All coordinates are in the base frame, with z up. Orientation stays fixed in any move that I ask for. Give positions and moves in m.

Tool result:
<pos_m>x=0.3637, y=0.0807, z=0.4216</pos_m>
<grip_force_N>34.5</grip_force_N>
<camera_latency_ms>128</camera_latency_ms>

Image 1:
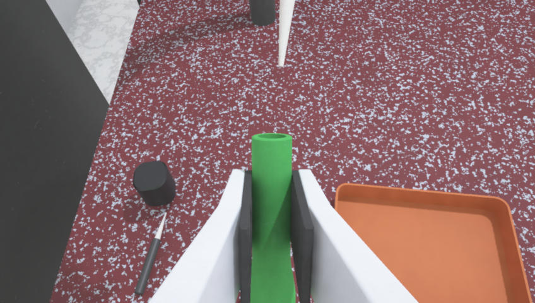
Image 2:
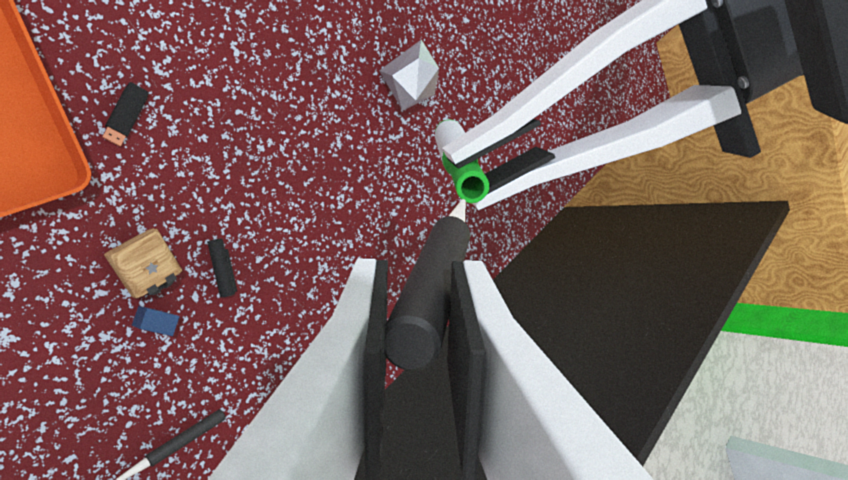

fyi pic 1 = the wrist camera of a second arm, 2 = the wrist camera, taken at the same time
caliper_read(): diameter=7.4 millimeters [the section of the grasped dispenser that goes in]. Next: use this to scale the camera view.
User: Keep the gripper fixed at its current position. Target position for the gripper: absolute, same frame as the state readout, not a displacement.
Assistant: x=0.3637, y=0.0807, z=0.4216
